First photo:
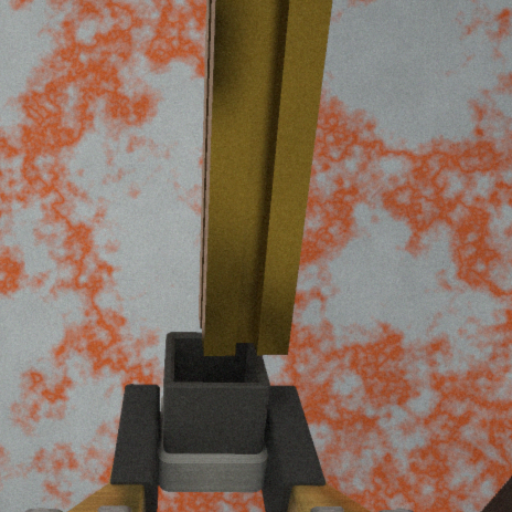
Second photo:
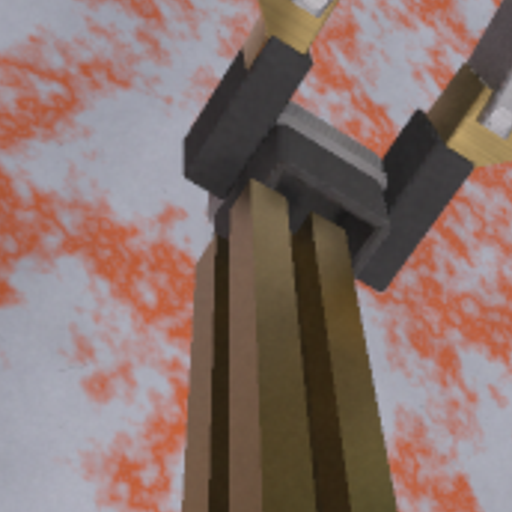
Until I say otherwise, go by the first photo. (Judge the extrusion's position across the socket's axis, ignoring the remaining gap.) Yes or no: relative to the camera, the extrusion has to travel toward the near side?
Yes
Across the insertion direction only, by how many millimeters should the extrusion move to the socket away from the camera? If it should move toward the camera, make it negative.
-2.0 mm
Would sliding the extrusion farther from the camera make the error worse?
Yes
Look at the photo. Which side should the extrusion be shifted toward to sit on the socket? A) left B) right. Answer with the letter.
A
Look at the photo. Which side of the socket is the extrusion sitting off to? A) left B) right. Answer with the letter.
B
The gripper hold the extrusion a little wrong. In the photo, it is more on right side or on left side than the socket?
Right side
